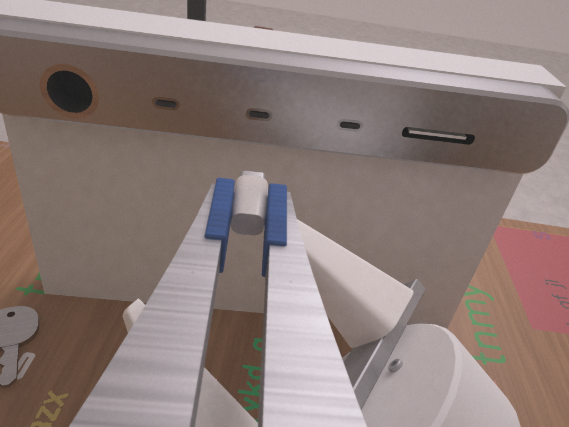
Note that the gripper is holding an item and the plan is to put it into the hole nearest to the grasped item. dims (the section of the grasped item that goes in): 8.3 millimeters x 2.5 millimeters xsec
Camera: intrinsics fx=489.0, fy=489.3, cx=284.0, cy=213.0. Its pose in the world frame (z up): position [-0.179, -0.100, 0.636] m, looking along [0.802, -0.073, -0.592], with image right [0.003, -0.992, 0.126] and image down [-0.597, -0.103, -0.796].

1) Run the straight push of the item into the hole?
Yes. It's lined up and straight, so push it straight in.
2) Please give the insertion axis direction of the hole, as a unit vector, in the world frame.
[1.00, 0.00, 0.00]
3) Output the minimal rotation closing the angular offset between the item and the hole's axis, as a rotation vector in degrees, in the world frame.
[0, 0, 0]
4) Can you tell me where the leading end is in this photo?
(252, 174)
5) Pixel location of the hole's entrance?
(259, 114)
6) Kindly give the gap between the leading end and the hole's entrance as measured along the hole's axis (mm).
45.8
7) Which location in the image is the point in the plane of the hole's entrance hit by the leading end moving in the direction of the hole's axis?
(259, 114)
